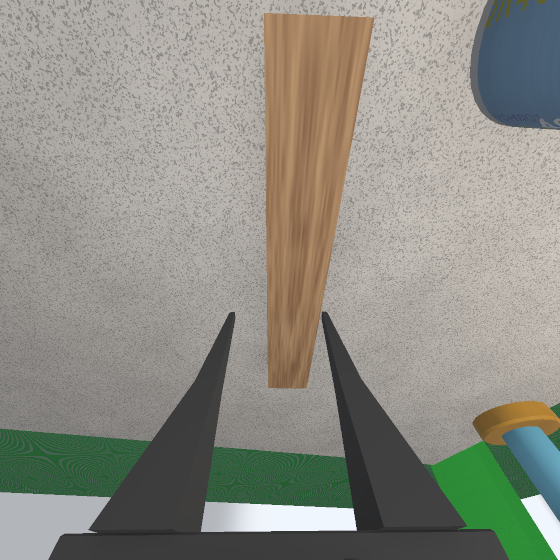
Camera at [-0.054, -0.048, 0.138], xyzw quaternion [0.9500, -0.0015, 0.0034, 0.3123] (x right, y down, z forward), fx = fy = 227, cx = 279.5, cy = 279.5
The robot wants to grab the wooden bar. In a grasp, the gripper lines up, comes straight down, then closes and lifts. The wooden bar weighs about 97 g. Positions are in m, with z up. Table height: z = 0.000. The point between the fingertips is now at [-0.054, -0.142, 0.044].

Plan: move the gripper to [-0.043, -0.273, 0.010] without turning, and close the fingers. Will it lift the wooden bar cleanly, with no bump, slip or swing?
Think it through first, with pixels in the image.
Open fingertips: [265, 380] and [313, 380]
Their height above the table: 0.010 m
Way in: clear.
The fingers overlap it by 0.006 m from their tips.
Width at the pads: 0.039 m
Once gripped, the pads press on it head-on.
Weight: about 97 g
Center of mass: [295, 285], 0.125 m horizontally from the middle of where it's gripped
The pads can hold that.
Answer: Yes

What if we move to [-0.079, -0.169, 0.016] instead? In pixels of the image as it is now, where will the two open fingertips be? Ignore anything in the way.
[212, 313] and [279, 312]

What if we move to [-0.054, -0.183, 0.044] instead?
[242, 357] and [315, 357]

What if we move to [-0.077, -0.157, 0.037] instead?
[204, 323] and [282, 323]

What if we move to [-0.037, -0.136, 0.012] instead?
[266, 274] and [340, 274]

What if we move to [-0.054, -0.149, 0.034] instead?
[239, 310] and [317, 310]

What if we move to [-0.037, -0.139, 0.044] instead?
[264, 311] and [351, 310]
